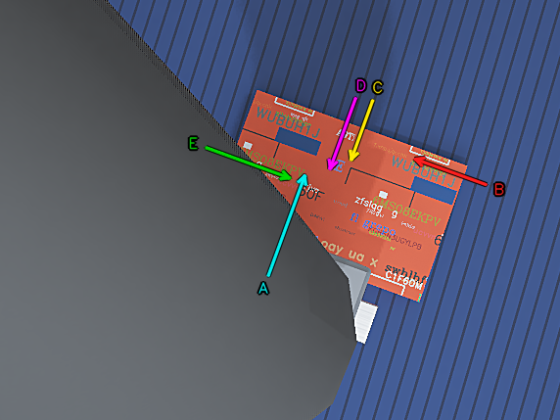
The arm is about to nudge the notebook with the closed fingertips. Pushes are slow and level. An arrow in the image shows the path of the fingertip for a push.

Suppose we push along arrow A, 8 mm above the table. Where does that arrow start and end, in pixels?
From [268, 275] to [304, 175]

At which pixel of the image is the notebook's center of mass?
[336, 195]

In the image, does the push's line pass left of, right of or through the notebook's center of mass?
Left of it

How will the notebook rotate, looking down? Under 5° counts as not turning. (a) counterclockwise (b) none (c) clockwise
c
